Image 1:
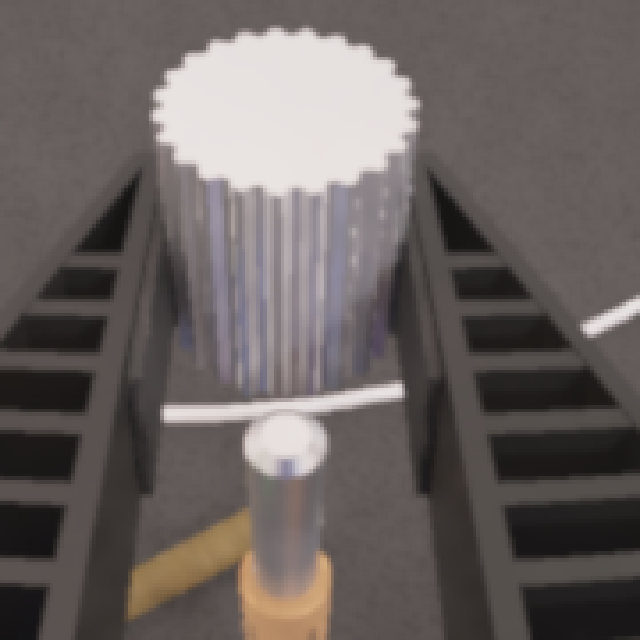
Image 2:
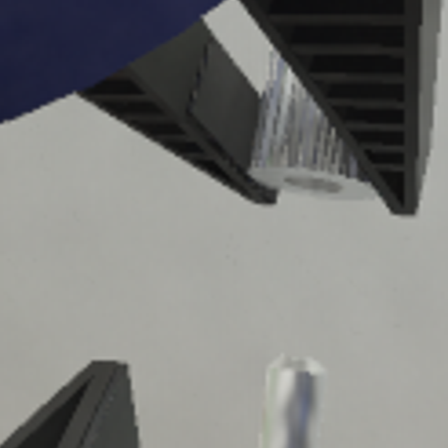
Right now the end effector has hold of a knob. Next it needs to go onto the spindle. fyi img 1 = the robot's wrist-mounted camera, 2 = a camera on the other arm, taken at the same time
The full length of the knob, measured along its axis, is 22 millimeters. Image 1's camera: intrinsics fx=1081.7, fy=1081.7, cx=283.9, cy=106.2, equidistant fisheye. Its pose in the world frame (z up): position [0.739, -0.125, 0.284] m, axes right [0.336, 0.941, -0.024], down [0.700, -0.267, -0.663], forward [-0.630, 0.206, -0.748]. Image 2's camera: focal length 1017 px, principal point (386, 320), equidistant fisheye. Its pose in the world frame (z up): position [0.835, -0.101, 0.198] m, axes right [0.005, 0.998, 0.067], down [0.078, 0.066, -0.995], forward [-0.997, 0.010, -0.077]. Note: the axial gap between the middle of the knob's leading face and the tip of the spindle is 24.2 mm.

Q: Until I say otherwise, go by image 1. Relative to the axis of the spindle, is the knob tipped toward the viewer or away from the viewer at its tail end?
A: away
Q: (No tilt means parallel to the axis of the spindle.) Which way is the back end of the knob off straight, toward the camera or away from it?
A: Away from the camera, by 4°.
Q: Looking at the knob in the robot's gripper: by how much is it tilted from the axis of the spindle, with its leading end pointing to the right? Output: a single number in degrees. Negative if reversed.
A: 0
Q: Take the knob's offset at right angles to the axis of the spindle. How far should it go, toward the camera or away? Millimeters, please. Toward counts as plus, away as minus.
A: -2.0 mm
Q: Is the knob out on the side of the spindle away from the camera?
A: No
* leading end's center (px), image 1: (284, 311)
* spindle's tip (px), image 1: (285, 435)
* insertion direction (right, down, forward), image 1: [0.00, 0.74, 0.68]
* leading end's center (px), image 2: (314, 184)
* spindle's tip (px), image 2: (298, 358)
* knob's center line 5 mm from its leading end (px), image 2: (320, 150)
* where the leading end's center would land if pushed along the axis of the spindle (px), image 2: (292, 357)
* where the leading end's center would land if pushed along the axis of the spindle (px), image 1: (284, 451)
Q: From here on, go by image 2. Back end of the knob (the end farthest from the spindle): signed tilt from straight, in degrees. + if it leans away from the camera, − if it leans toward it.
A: 4°
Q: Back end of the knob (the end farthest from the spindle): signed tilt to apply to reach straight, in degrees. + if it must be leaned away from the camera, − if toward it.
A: -4°
